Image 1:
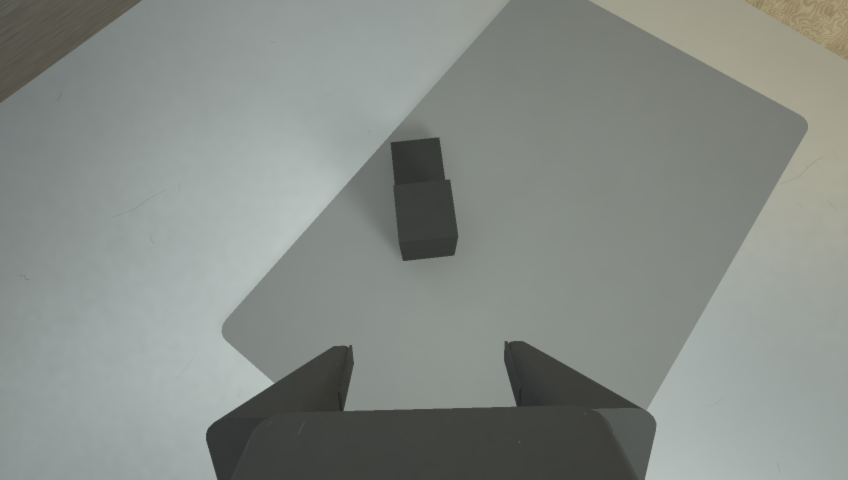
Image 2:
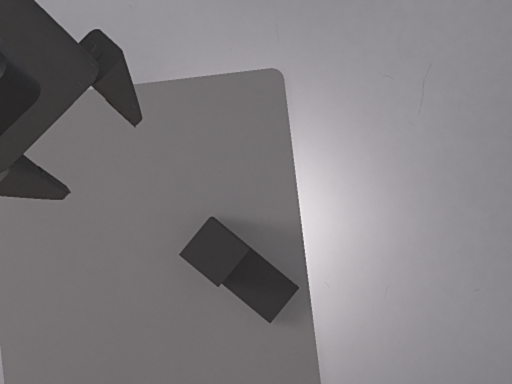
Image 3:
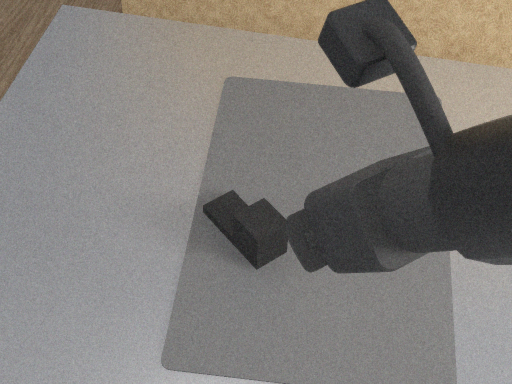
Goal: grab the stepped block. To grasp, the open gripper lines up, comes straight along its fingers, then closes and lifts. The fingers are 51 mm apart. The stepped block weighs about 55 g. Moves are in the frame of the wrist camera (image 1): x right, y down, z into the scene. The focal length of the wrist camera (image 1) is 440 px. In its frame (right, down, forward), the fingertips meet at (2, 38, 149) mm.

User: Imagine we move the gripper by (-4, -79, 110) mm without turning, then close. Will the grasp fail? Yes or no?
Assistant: Yes

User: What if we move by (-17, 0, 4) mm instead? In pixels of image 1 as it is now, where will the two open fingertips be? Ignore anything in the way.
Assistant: (307, 351) and (454, 347)

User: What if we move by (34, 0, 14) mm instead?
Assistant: (451, 344) and (589, 340)

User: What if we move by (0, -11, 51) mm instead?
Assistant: (371, 300) and (483, 297)

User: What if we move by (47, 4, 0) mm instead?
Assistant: (491, 366) and (642, 362)

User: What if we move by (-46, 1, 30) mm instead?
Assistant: (252, 337) and (377, 333)

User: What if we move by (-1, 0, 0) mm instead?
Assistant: (350, 354) and (501, 350)

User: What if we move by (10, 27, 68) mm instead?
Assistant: (396, 372) and (499, 369)
